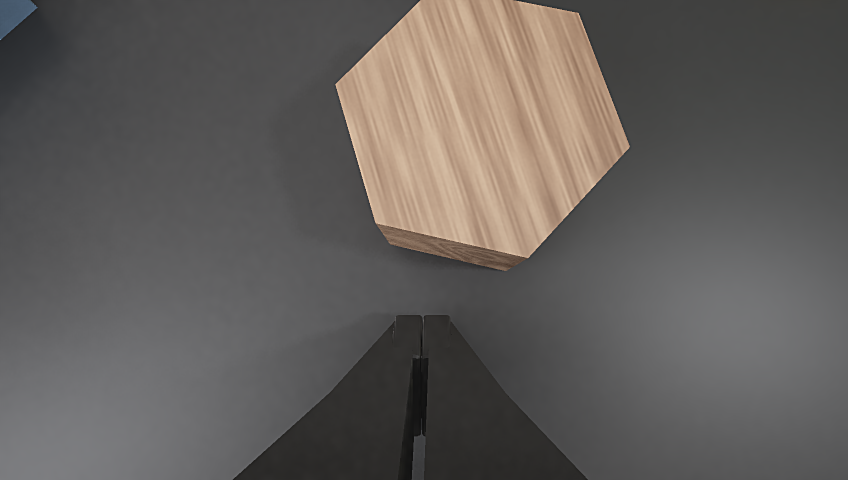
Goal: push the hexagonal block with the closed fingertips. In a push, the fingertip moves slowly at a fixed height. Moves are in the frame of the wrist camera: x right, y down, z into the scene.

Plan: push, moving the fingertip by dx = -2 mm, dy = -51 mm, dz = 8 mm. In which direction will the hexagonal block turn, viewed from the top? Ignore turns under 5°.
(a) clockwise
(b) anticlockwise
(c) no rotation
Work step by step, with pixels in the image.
The push goes from (423, 351) to (416, 154).
In the image, it goes mostly up.
The center of mass is at (474, 141). Projected to the push's height, it's at (471, 154).
The push's line passes left of the center of mass.
Pushing up, left of the center of mass, turns it clockwise.
Answer: a

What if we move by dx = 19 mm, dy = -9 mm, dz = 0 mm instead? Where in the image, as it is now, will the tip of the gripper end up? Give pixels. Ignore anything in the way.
(500, 314)

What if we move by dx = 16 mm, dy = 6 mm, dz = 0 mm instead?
(486, 376)
